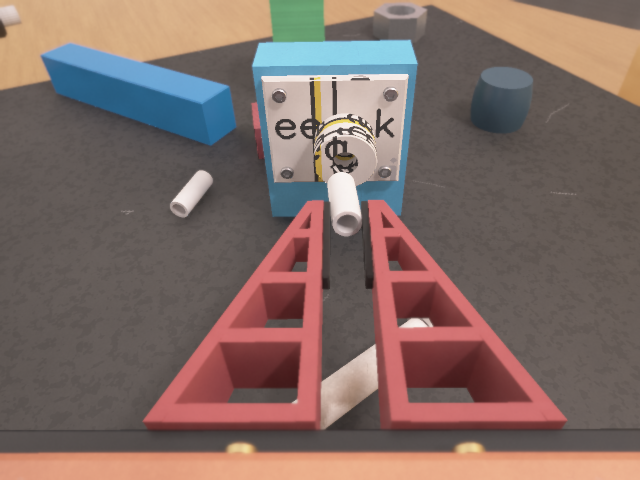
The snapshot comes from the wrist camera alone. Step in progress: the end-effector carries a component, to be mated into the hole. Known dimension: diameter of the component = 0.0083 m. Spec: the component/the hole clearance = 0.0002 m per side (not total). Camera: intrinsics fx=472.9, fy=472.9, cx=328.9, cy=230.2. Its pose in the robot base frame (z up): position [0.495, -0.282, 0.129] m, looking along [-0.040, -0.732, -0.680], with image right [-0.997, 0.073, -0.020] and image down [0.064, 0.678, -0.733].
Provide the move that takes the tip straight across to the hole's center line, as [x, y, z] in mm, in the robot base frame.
[-1.6, 0.1, -2.9]

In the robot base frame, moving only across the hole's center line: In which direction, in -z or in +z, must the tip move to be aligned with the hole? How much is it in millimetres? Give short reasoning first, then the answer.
Move right ≈ 1.5 mm, along [-1.00, 0.08, 0.02]
Move away from the camera ≈ 3.0 mm, along [-0.02, 0.00, -1.00]
z: 1.5 × 0.02 + 3.0 × -1.0 = -3.0 mm
=> -z, 3.0 mm

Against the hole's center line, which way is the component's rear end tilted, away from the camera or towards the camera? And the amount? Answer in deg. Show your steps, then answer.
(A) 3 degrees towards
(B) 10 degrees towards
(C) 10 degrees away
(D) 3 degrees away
Tip at (341, 184)
20 mm back along its center line: (346, 218)
If it were straight, that would be at (341, 229)
The difference has a component of 9.3 px towards the camera
At about 2.74 px/mm, that's 9.3 / 2.74 = 3.4 mm
Its rear end leans asin(3.4 / 20) = 10° that way, so its tip points away from the camera
=> B

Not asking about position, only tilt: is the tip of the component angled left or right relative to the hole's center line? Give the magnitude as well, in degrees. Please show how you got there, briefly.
Tip at (341, 184)
20 mm back along its center line: (346, 218)
If it were straight, that would be at (341, 229)
The difference has a component of 4.9 px right
At about 3.69 px/mm, that's 4.9 / 3.69 = 1.3 mm
Its rear end leans asin(1.3 / 20) = 4° that way, so its tip points left
=> Left, 4 degrees

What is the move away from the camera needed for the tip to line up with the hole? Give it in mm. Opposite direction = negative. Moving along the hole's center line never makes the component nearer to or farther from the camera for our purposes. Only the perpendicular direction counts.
3.0

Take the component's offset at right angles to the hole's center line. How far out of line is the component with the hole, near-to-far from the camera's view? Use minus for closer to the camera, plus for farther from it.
-3.0 mm

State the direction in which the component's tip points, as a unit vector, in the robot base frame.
[-0.02, -0.99, -0.17]
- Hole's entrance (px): (345, 163)
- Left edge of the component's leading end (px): (327, 185)
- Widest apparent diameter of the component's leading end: 27 px
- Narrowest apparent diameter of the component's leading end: 24 px
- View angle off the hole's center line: 35 degrees
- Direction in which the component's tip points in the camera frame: [-0.05, -0.54, 0.84]
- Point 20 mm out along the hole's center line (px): (346, 201)
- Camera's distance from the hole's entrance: 15.9 cm

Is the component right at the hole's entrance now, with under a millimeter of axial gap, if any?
No
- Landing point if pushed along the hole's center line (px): (340, 155)
